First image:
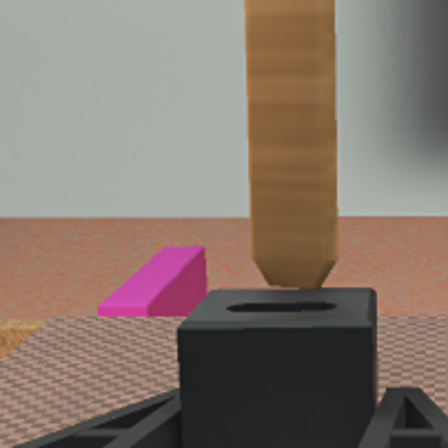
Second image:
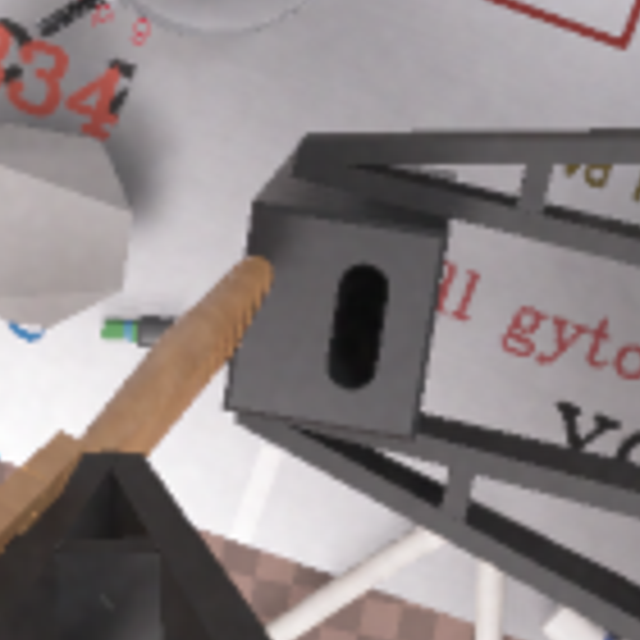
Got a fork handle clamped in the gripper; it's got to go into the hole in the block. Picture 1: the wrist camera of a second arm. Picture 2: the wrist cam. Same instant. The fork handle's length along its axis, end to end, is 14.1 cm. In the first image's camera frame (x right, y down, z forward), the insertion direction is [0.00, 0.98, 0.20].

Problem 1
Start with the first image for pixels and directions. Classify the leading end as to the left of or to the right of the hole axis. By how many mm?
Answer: right, 1.8 mm
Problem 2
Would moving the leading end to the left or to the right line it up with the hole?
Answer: left
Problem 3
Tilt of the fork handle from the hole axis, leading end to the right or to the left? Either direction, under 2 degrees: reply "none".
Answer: none
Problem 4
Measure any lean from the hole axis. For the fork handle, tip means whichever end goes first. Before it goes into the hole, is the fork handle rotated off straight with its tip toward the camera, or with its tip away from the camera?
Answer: It's rotated with its tip toward the camera.
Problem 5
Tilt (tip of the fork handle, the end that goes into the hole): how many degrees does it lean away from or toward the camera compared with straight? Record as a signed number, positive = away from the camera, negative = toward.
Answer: -2°
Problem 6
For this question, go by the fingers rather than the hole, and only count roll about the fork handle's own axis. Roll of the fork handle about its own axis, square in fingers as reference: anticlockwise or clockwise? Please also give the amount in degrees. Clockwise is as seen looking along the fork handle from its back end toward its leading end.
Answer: clockwise, 30 degrees
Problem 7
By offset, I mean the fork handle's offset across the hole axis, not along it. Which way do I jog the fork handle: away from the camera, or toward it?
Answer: toward
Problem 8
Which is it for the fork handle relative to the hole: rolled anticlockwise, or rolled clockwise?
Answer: clockwise
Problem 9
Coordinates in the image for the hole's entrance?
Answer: [281, 307]
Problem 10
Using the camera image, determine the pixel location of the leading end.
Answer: [294, 286]
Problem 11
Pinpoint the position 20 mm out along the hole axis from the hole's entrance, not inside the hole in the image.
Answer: [276, 151]
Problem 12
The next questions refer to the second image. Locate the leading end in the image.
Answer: [239, 304]
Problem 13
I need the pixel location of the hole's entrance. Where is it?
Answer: [357, 327]
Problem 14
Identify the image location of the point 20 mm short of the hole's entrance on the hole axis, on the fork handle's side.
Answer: [346, 363]
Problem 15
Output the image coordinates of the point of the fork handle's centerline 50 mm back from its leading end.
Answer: [156, 394]
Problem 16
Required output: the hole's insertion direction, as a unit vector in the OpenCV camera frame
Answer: [0.06, -0.14, 0.99]
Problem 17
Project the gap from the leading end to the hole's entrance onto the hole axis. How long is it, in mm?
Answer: 0.2 mm
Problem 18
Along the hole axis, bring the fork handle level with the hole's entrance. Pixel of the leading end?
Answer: [239, 304]
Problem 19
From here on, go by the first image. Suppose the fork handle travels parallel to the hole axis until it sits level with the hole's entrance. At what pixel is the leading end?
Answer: [294, 287]
